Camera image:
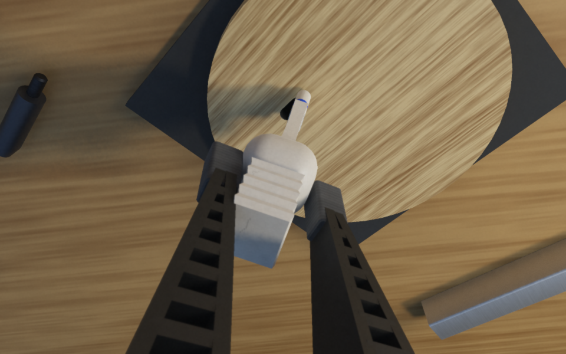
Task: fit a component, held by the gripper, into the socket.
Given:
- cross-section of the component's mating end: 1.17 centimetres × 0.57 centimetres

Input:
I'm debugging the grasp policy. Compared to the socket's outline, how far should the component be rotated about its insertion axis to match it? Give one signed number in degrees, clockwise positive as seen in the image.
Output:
28°
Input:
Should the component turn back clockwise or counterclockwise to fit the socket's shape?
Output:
clockwise
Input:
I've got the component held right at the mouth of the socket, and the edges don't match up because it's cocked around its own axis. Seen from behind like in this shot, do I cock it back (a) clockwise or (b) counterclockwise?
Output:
a
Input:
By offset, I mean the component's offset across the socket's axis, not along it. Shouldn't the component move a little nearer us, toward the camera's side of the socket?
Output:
No
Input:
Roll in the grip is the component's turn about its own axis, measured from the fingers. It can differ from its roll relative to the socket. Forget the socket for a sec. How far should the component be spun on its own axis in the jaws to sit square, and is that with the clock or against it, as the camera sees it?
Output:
12 degrees with the clock
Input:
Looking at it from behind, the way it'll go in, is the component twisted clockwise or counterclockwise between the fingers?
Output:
counterclockwise
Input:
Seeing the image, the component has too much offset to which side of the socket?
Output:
The right
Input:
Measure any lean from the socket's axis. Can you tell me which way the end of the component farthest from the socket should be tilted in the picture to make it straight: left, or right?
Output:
Right
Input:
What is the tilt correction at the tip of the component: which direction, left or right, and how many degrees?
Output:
Left, 12°
